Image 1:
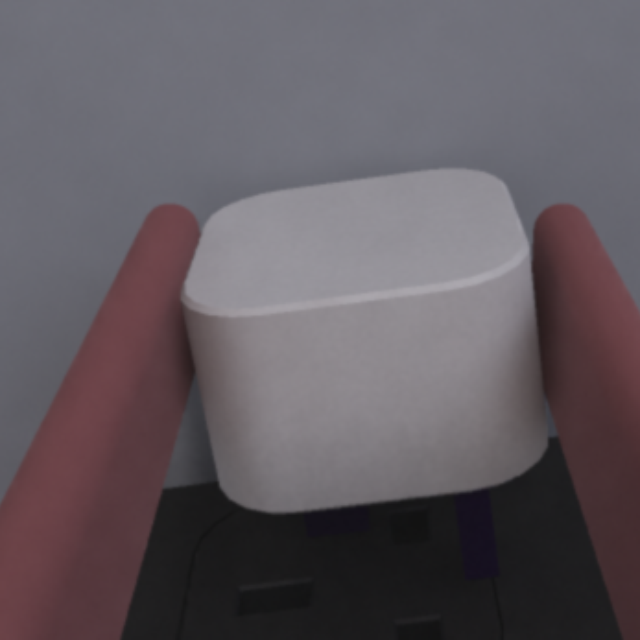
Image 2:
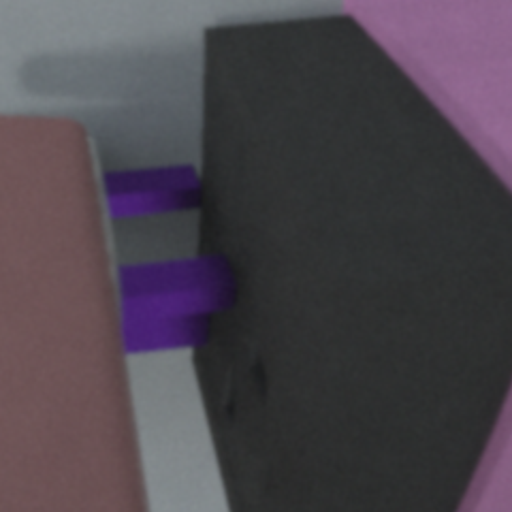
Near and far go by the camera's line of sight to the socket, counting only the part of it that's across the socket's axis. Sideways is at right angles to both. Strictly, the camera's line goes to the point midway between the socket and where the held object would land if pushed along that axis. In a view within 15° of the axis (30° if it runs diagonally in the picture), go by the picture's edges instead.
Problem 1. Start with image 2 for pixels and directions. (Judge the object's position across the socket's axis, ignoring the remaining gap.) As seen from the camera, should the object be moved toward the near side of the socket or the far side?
near
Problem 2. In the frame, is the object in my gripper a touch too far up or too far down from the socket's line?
up
